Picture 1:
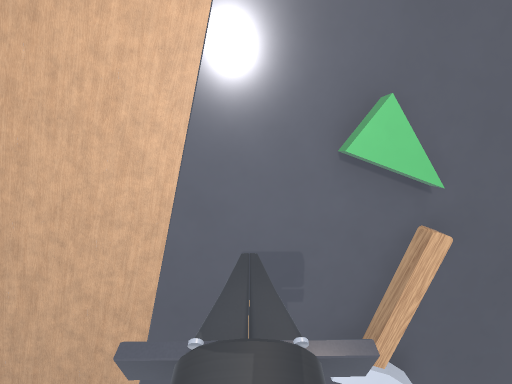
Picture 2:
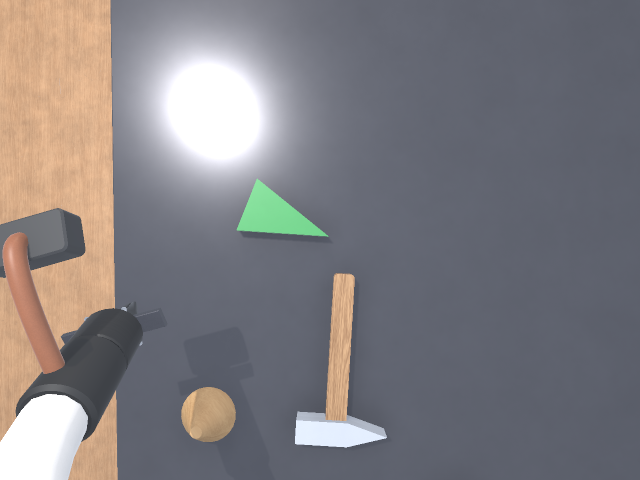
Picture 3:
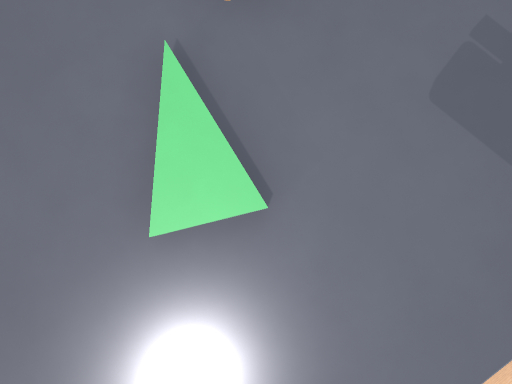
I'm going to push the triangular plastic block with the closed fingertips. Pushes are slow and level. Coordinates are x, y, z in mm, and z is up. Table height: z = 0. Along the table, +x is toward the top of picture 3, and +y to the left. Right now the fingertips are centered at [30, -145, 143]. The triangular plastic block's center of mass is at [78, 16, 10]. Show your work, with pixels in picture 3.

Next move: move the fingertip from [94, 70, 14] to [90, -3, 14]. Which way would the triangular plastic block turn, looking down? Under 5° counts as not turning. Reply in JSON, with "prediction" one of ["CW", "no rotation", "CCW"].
Center of mass: [196, 162]
Path: [110, 135] to [225, 143]
Looking along the push, its line passes 13 mm left of the center of mass.
Pushing on the left turns it clockwise.
Answer: {"prediction": "CW"}
